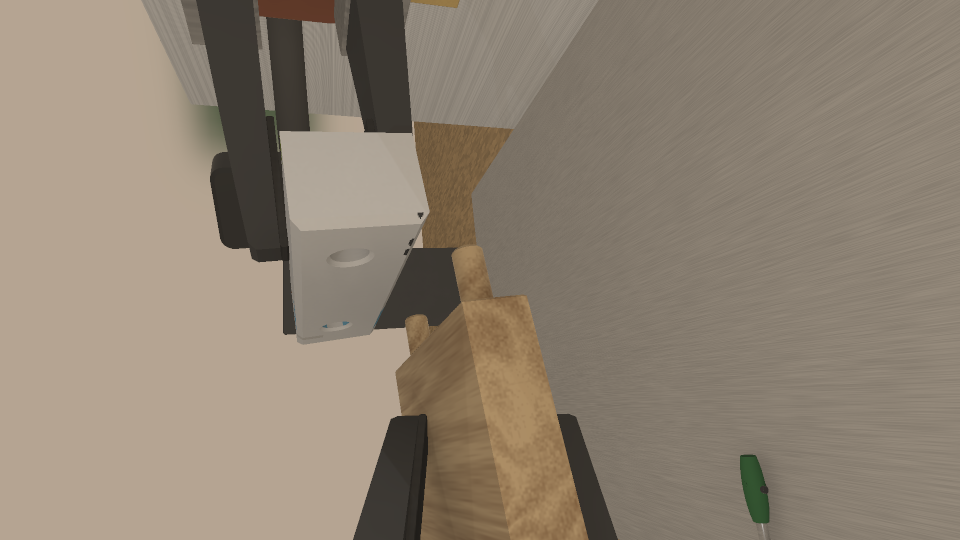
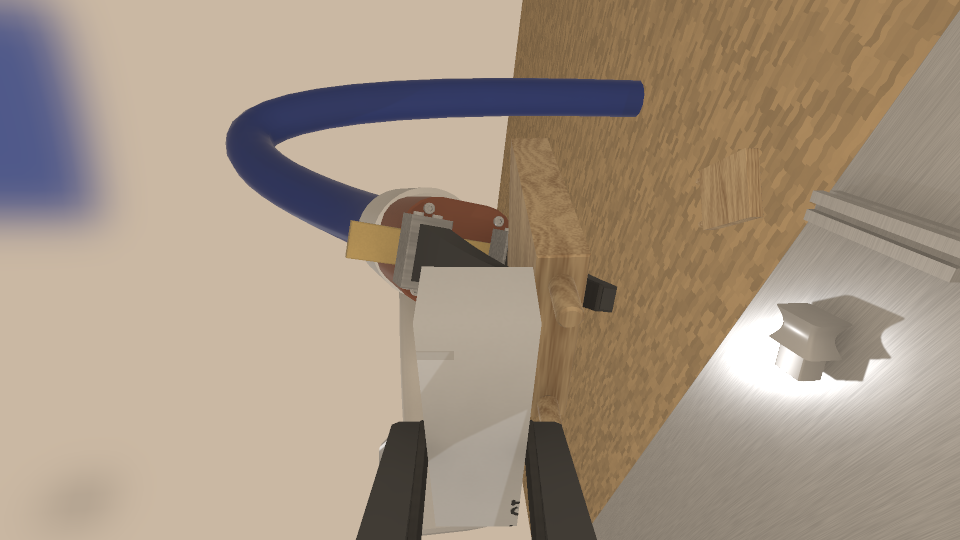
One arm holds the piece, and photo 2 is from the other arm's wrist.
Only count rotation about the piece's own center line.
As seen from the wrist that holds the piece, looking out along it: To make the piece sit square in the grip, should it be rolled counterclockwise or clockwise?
counterclockwise
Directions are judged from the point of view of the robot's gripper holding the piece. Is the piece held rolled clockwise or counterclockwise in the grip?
clockwise
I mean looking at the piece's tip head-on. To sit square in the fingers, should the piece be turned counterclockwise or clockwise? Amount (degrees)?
clockwise, 21°
